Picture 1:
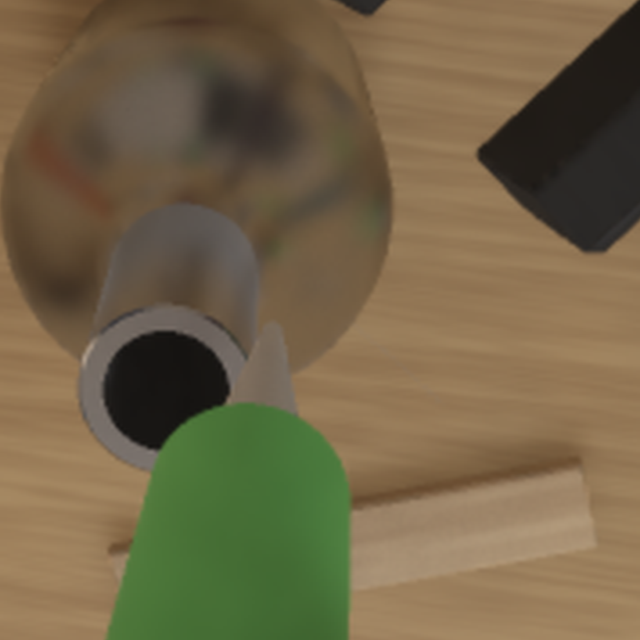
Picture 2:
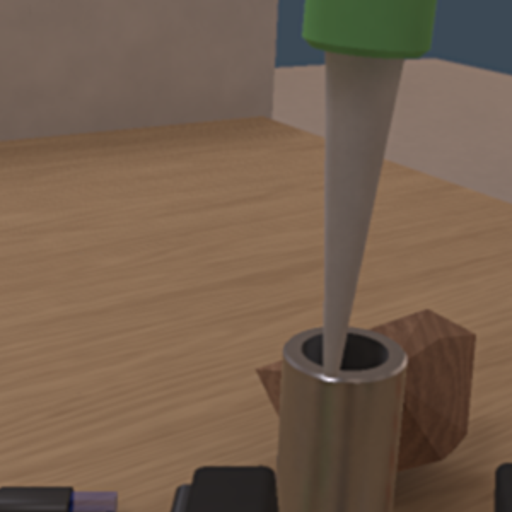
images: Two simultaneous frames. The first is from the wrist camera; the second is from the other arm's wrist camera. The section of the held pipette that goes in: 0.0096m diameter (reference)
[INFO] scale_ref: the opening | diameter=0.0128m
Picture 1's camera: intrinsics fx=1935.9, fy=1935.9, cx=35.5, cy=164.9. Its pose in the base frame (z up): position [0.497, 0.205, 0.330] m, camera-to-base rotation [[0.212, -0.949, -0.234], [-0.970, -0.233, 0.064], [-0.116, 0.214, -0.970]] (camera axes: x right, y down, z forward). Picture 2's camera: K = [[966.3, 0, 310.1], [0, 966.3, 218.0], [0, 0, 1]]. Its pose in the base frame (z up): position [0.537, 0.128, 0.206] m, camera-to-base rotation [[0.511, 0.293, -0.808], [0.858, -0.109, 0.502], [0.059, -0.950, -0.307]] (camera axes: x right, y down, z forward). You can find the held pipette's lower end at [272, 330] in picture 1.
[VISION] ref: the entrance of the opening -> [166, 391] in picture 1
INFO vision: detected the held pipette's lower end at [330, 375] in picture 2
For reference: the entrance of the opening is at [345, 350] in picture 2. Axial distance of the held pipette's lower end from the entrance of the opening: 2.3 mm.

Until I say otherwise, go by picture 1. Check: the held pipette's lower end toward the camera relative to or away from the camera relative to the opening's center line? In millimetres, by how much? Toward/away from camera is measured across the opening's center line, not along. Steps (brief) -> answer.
Picture 1: leading end at [272, 330], opening at [166, 391]
Picture 2: leading end at [330, 375], opening at [345, 350]
Let g be the gap along the axis, d the offset away from picture 1's camera, and s the offset to the right in picture 1
s ≈ 10.0 mm
In picture 1 it looks -7.5 mm out along the axis: 0.33 g + 0.94 d - 0.07 s = -7.5
In picture 2 it looks -3.4 mm out along the axis: 0.9 g + 0.31 d - 0.3 s = -3.4
Solving: g = 2.3 mm, d = -8.1 mm
So: Toward, 8.1 mm

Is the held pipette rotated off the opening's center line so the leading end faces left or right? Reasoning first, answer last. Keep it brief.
Leading end at [272, 330]
50 mm back along its center line: [244, 532]
If it were straight, that would be at [274, 535]
The difference has a component of 30.3 px left
At about 13.88 px/mm, that's 30.3 / 13.88 = 2.2 mm
Its back end leans asin(2.2 / 50) = 3° that way, so its leading end points right
So: Right
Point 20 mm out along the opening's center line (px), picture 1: [154, 464]
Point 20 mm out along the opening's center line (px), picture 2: [355, 218]
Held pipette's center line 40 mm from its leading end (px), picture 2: [363, 70]
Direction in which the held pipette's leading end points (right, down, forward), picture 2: [-0.09, 0.96, 0.28]
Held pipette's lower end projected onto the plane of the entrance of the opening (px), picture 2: [329, 391]
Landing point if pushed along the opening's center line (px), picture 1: [272, 324]
